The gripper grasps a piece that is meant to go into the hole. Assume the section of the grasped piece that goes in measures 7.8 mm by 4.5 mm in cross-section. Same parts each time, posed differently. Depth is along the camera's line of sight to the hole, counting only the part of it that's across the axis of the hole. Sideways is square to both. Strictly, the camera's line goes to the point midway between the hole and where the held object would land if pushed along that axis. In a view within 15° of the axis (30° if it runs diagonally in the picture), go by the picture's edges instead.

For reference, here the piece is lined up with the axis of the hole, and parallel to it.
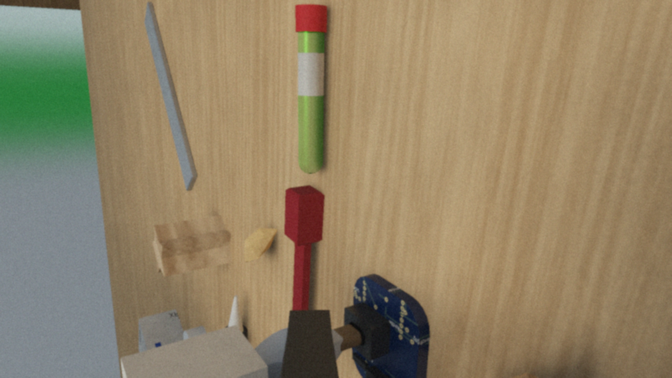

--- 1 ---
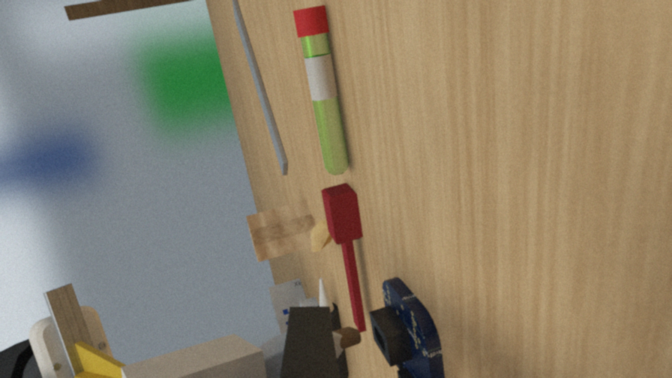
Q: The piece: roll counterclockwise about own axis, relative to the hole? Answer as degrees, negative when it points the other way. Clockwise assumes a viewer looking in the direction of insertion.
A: +18
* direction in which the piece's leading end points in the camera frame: [0.85, -0.13, 0.52]

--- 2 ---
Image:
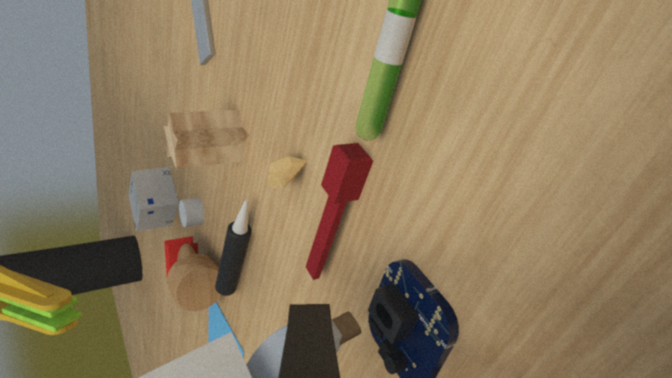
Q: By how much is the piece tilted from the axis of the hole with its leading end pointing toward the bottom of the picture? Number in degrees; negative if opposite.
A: -9
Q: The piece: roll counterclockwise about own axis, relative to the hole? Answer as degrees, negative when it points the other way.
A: +2
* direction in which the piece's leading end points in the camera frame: [0.87, -0.36, 0.33]

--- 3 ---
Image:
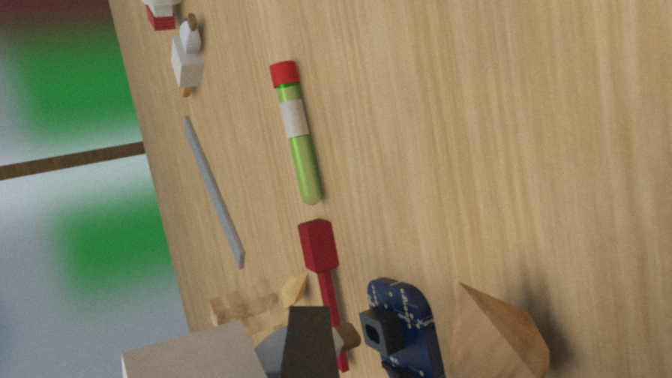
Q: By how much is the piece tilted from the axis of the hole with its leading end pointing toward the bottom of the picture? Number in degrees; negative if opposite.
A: +3
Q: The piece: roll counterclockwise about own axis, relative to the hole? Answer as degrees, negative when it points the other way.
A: -38
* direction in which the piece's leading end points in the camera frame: [0.85, -0.13, 0.52]

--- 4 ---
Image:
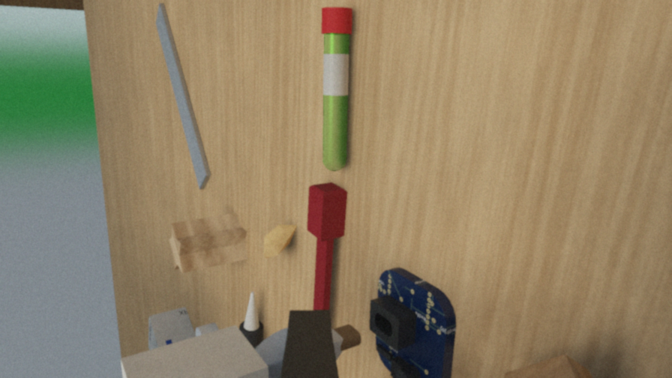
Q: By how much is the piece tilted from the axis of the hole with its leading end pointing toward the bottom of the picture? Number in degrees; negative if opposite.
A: 0
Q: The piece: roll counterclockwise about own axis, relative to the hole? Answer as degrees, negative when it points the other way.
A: 0
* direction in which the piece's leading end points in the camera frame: [0.84, -0.13, 0.52]

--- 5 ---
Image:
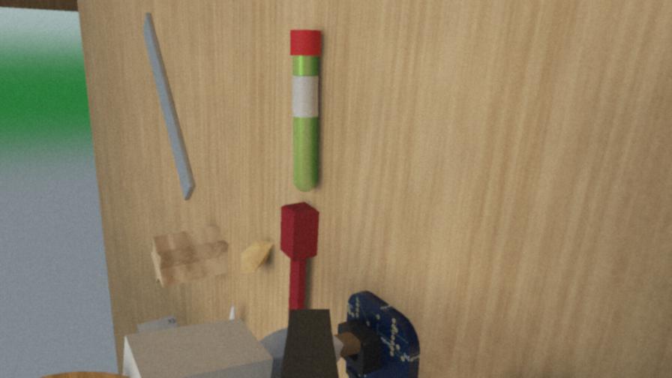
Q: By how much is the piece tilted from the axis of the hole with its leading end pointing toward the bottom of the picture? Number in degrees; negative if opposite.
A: +6
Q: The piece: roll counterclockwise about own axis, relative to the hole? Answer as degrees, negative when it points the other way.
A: 0
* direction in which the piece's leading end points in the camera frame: [0.83, 0.01, 0.56]

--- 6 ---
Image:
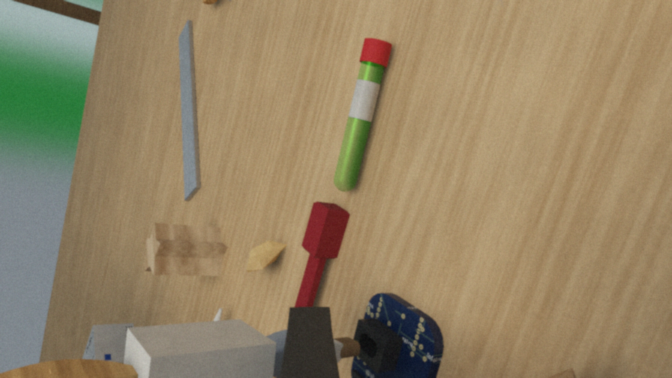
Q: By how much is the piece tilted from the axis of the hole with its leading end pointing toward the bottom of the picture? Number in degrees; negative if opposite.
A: -2
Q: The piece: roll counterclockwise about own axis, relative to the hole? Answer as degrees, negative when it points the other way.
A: +11
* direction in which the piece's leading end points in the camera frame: [0.81, 0.09, 0.58]

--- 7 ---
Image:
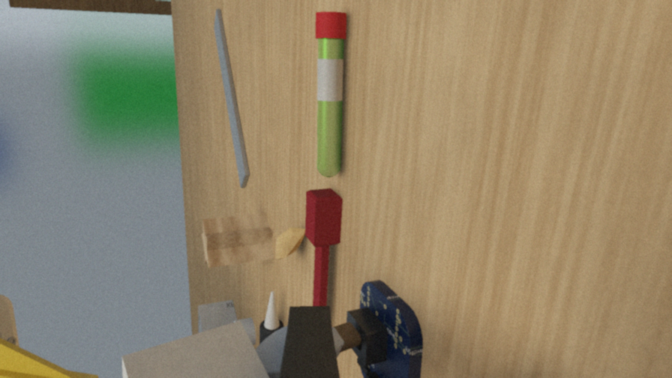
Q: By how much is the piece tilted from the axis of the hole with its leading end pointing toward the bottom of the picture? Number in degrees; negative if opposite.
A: -7
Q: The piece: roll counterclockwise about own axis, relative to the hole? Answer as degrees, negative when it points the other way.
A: -21
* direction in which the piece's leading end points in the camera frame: [0.83, -0.13, 0.54]
